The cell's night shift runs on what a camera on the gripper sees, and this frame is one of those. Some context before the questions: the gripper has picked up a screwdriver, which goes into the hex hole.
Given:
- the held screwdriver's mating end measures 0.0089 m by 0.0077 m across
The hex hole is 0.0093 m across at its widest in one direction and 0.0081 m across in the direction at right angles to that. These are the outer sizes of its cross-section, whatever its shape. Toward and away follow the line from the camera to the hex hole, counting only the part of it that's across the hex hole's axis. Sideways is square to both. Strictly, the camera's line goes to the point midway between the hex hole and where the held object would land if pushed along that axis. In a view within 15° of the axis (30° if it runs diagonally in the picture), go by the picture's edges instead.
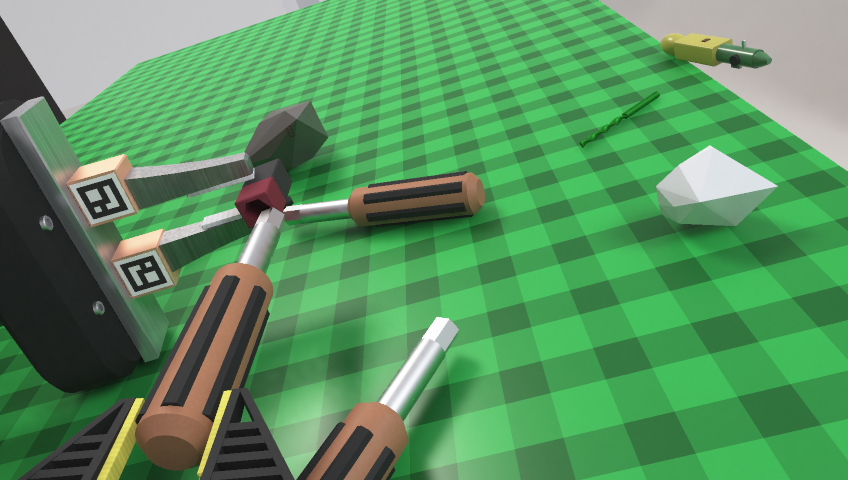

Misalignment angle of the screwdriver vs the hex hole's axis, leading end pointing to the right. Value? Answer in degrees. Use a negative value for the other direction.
2
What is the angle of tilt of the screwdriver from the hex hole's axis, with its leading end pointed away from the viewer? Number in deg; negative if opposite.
-2
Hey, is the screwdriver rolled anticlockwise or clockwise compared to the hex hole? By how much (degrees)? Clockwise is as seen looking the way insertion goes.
2 degrees anticlockwise
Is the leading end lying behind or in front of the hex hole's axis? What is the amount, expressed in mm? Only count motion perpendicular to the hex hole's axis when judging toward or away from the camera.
0.2 mm behind
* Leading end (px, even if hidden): [273, 217]
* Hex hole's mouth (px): [257, 211]
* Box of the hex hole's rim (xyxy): [245, 199, 270, 222]
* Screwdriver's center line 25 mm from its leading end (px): [254, 260]
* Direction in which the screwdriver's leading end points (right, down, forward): [0.02, -0.52, 0.85]
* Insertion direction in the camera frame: [-0.04, -0.51, 0.86]
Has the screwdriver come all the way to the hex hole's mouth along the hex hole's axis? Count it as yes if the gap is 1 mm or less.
Yes
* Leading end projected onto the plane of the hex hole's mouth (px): [273, 217]
